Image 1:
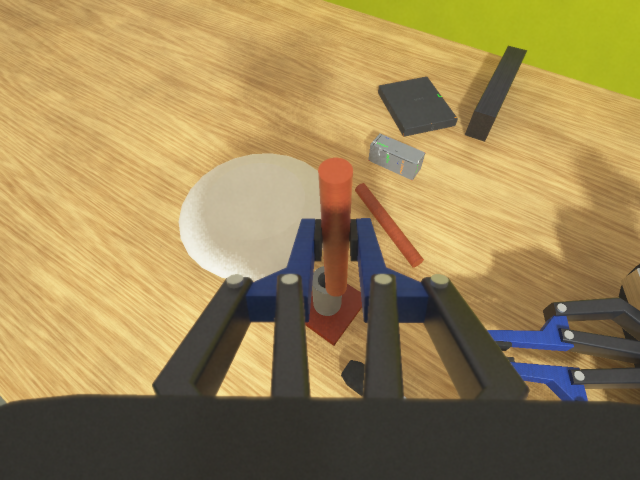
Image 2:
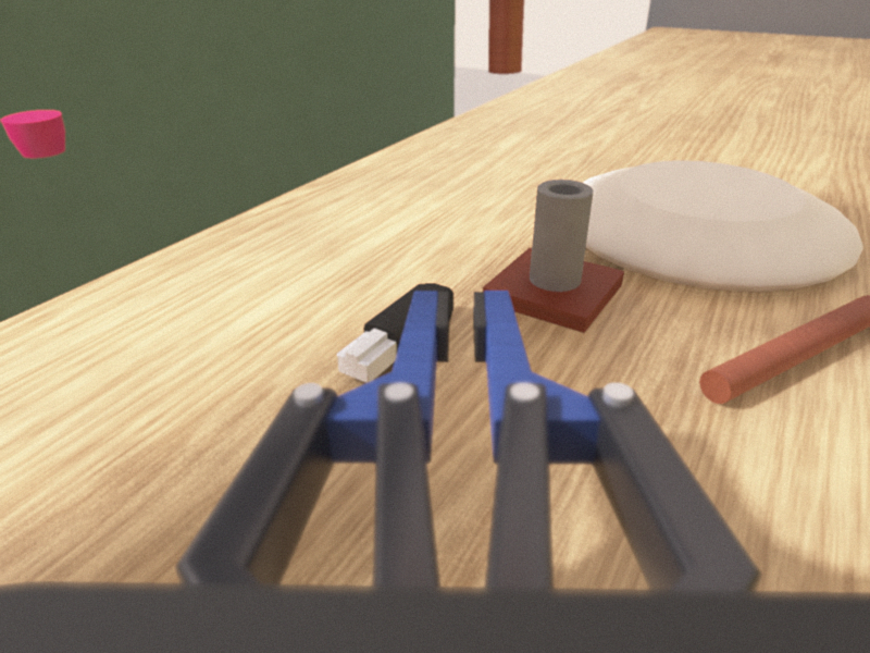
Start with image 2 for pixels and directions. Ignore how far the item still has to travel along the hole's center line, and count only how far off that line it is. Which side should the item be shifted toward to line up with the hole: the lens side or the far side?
the far side
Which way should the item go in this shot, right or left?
It should go right.
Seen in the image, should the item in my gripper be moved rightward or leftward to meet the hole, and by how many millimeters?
Rightward, 22.5 mm
